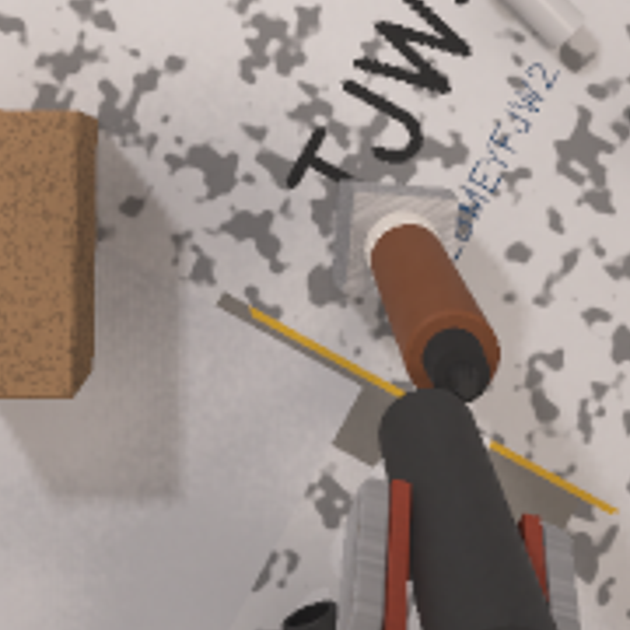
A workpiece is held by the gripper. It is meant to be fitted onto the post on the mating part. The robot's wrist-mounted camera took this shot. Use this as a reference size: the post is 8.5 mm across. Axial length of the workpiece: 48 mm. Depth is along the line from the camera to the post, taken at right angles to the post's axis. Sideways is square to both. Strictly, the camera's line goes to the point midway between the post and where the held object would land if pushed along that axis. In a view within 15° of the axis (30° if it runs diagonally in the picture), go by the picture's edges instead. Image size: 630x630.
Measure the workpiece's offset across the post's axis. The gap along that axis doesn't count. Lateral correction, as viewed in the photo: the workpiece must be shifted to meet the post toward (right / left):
Right
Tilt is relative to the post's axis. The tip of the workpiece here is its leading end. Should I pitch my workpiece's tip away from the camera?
Yes.
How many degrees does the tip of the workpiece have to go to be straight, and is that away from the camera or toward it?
4°, away from the camera
